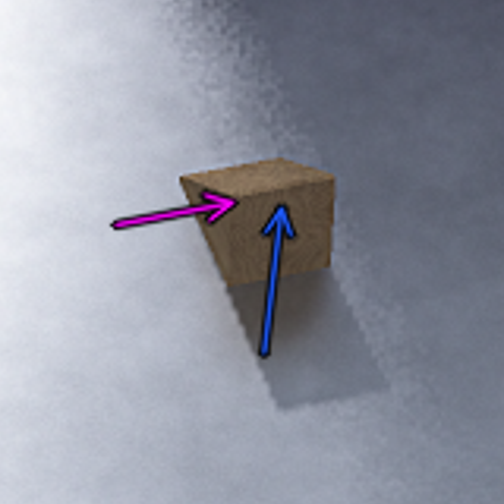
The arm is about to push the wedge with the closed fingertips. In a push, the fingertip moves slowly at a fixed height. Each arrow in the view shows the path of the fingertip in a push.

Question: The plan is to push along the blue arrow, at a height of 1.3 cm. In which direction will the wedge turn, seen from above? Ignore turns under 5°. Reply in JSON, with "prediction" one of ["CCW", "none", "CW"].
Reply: {"prediction": "CCW"}
